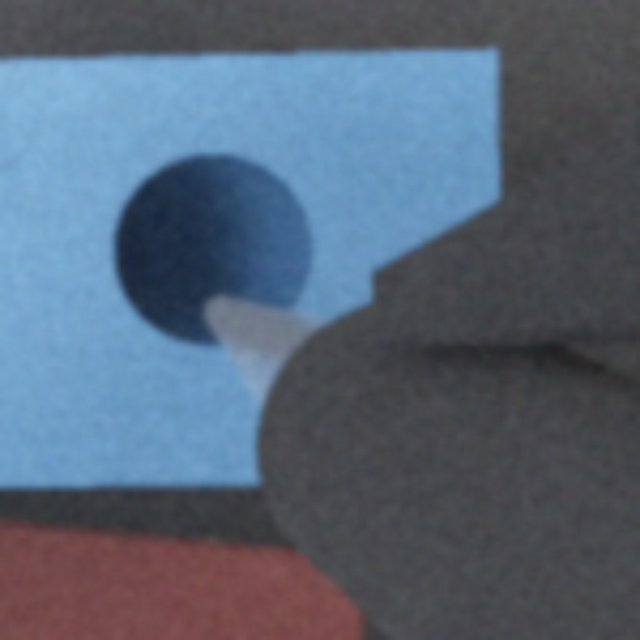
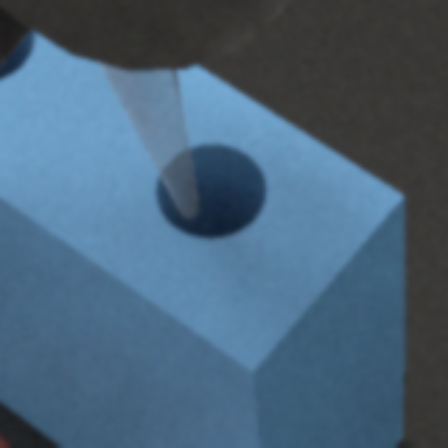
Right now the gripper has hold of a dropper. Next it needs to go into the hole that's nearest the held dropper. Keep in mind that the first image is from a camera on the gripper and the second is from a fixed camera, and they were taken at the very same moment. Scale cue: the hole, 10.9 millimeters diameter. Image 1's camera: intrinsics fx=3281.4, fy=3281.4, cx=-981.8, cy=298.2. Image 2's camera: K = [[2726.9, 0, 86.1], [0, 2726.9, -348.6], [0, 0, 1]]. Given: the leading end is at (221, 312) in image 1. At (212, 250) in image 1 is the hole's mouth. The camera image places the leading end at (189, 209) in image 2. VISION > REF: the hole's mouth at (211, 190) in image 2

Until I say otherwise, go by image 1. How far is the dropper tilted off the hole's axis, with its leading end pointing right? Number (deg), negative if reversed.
3
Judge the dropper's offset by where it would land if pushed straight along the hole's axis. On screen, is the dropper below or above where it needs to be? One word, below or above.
below
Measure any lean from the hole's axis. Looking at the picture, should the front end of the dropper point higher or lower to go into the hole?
lower
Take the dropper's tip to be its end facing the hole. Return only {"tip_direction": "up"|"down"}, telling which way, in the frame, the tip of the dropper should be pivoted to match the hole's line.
{"tip_direction": "down"}
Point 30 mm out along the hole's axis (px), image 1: (366, 245)
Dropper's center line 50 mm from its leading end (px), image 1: (460, 477)
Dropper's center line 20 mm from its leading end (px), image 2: (153, 103)
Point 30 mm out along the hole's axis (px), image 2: (194, 5)
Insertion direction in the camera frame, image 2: [0.08, 0.70, 0.71]
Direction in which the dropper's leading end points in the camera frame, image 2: [0.20, 0.64, 0.74]
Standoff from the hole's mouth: 1.1 mm
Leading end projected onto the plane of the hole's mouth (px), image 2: (190, 216)
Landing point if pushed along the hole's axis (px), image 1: (216, 312)
